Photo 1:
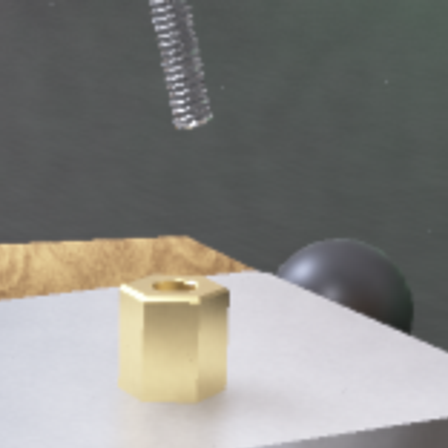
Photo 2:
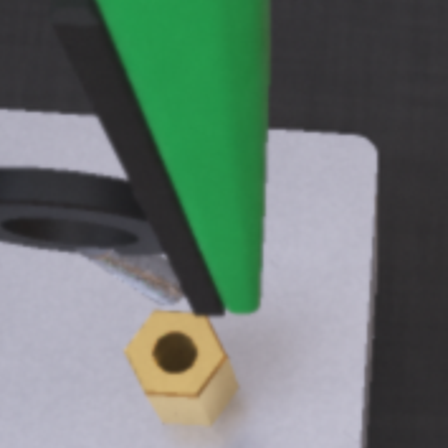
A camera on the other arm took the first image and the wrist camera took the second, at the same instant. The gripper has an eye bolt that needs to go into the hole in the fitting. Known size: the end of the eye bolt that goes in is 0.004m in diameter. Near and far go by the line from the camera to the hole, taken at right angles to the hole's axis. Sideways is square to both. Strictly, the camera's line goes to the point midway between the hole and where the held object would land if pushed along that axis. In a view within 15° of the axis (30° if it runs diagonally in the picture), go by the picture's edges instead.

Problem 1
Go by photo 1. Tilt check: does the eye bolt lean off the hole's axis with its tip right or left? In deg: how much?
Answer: Right, 13 deg

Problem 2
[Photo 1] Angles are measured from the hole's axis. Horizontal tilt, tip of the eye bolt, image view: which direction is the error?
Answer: Right

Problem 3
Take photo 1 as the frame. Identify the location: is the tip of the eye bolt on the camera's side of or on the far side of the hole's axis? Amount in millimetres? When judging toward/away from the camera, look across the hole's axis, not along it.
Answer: Camera's side, 1.4 mm

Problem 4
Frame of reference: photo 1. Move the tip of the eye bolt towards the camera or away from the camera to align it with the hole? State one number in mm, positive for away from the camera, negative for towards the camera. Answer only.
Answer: 1.4
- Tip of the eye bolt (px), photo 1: [193, 122]
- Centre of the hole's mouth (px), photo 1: [174, 285]
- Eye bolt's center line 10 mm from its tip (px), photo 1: [173, 22]
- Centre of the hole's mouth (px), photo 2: [175, 352]
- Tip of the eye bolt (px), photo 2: [167, 286]
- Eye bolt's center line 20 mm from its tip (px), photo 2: [111, 245]
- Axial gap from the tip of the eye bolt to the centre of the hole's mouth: 17.1 mm
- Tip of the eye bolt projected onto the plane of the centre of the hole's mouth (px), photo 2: [193, 347]
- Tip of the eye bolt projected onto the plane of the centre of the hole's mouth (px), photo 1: [189, 289]

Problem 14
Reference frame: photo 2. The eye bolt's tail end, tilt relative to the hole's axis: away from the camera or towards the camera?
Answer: Towards

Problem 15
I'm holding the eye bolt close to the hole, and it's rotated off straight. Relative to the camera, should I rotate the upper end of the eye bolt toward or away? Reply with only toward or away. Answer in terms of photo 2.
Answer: away
